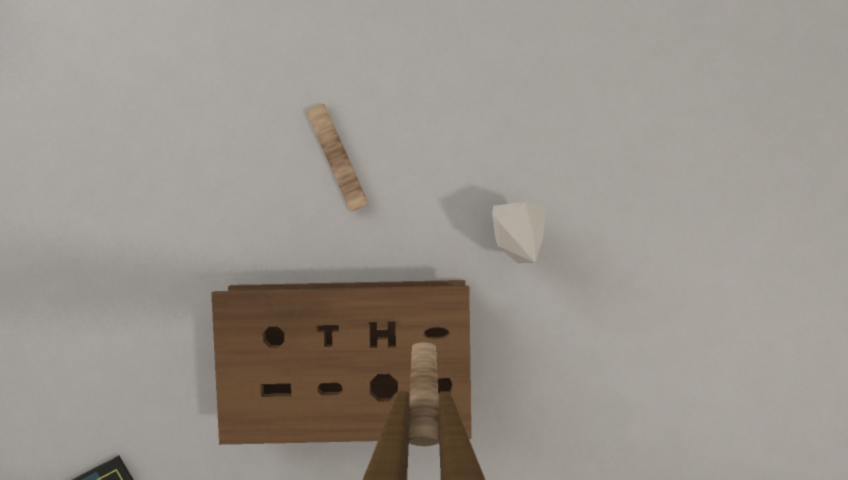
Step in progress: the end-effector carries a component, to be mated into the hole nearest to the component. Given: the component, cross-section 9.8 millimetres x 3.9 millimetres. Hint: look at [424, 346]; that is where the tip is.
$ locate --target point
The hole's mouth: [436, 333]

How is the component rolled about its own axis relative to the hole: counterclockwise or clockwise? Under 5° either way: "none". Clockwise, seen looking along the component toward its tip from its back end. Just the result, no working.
none
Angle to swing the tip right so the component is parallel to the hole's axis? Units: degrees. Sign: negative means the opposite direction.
-1
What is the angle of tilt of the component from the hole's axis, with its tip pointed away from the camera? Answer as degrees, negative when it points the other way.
-15
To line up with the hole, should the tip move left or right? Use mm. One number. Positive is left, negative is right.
-5.8
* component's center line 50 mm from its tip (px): [424, 437]
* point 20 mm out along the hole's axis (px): [438, 347]
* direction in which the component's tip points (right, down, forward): [0.00, -0.32, 0.95]
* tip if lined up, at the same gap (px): [438, 345]
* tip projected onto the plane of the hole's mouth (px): [423, 334]
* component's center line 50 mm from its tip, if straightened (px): [424, 398]
